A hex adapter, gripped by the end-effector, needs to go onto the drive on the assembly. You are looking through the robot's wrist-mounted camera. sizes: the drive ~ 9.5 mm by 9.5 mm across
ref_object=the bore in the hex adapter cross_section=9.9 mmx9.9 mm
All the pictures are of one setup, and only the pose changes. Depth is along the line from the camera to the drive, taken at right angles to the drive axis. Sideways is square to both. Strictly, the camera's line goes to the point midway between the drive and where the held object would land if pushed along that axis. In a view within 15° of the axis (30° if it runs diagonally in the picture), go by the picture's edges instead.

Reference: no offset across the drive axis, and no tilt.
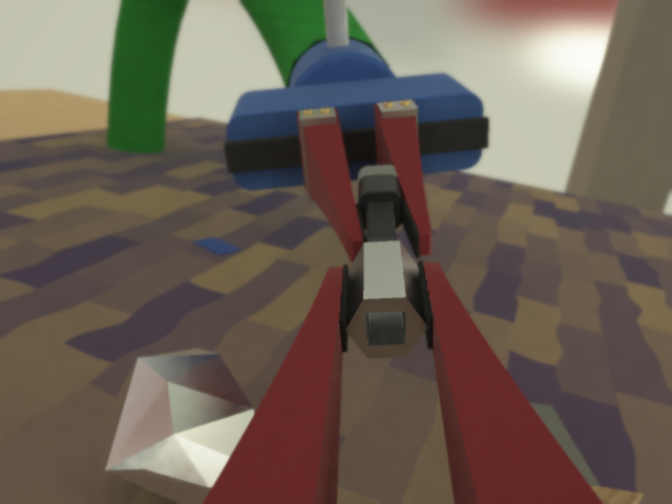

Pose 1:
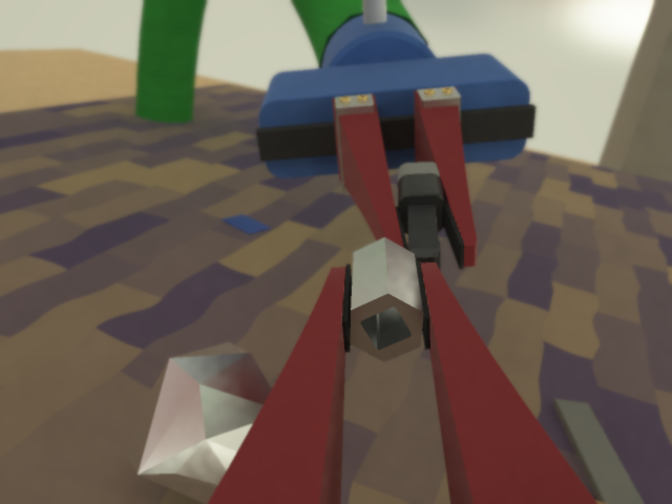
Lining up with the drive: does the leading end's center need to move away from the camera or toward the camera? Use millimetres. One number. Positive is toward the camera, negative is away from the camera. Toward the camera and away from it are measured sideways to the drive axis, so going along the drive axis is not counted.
0.2
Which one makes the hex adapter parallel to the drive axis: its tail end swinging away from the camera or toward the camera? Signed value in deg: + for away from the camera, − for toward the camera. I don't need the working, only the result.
3
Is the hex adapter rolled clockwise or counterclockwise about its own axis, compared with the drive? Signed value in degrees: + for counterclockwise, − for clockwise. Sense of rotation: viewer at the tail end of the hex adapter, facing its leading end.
25
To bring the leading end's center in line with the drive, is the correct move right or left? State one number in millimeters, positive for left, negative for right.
-12.3
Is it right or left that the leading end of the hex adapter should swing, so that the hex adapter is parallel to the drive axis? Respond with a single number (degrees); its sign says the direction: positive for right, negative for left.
3
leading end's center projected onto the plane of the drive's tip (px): [383, 266]
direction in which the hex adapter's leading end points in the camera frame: [0.05, -0.45, 0.89]

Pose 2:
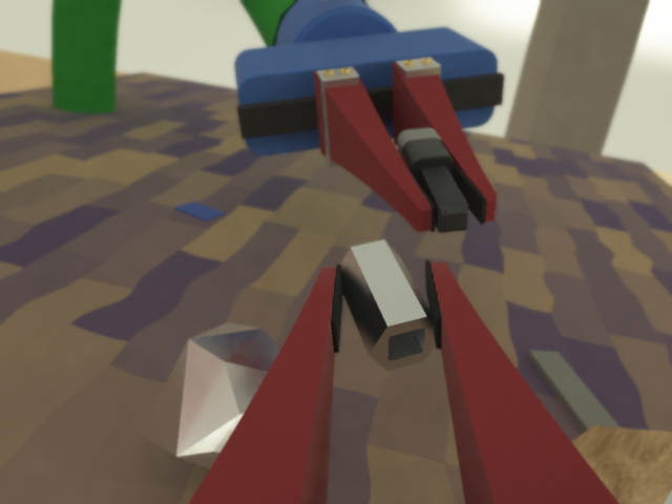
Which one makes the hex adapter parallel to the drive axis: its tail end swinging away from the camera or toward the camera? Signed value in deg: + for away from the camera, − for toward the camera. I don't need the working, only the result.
-12
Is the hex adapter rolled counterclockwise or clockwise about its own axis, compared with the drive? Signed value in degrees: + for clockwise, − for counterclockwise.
0
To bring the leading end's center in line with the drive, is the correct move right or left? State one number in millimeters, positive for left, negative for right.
-29.1
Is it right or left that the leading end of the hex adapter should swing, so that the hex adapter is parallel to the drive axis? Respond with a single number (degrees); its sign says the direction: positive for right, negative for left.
8
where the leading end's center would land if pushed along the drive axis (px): [363, 244]
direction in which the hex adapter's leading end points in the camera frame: [-0.27, -0.62, 0.73]

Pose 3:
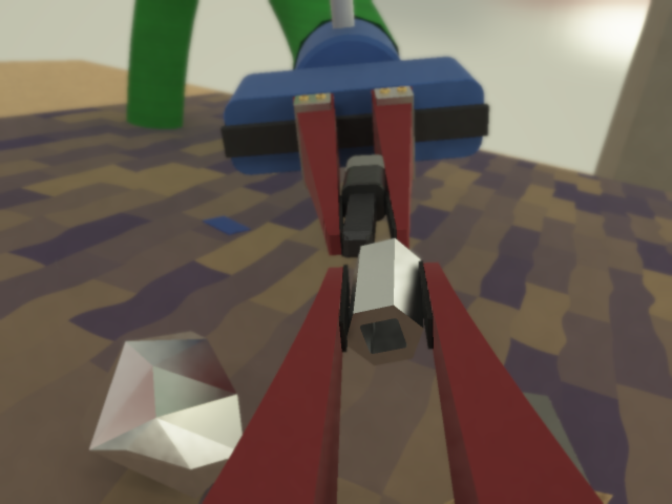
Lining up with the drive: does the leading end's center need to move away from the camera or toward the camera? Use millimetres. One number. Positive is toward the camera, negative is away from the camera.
0.0
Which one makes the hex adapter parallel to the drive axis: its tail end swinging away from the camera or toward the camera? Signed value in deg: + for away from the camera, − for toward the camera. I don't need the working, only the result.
-3
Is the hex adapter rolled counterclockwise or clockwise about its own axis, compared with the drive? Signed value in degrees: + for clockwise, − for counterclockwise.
-14
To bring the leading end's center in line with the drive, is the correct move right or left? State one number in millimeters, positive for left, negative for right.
9.2
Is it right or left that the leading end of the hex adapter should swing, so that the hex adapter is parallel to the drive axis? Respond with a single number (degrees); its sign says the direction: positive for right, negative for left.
0
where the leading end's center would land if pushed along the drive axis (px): [387, 250]
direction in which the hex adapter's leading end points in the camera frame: [0.09, -0.53, 0.84]

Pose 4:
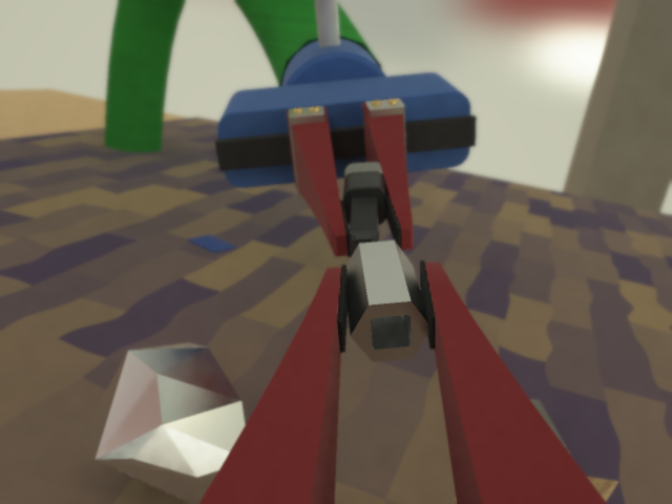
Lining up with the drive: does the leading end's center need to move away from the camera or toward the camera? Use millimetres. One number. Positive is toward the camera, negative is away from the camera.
-0.4
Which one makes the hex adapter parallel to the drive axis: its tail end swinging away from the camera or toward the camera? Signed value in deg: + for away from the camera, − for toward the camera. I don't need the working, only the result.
-3
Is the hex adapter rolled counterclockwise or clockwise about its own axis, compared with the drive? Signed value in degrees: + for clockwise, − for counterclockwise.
0
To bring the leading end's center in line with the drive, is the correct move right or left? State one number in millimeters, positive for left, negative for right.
4.1
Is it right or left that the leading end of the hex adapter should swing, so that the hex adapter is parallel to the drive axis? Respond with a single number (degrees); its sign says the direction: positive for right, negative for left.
5
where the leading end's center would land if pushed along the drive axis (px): [377, 245]
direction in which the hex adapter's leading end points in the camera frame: [-0.04, -0.49, 0.87]

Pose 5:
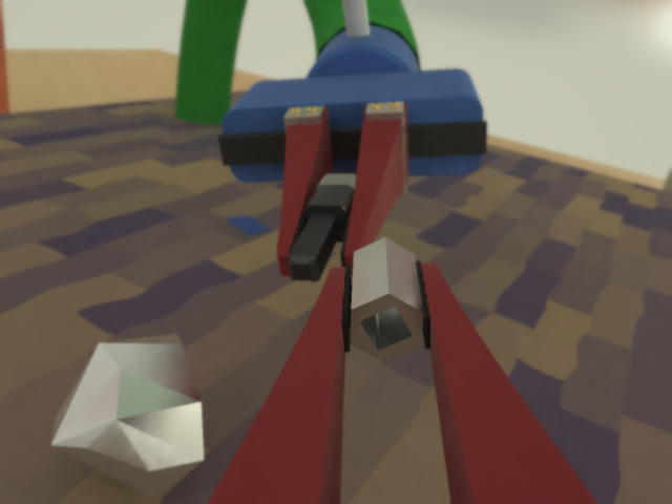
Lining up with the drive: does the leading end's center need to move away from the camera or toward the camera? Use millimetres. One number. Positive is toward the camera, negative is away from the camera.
-13.5
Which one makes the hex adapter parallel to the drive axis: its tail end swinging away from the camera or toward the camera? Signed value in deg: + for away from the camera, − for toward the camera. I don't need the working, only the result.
6
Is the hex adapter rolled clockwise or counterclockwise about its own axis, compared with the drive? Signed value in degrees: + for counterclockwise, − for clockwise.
24
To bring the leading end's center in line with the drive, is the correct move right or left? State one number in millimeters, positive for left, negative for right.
22.6
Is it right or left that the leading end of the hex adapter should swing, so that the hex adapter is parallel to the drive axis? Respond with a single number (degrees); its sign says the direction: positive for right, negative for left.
8
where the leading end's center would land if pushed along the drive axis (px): [384, 264]
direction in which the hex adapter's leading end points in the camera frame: [0.05, -0.45, 0.89]
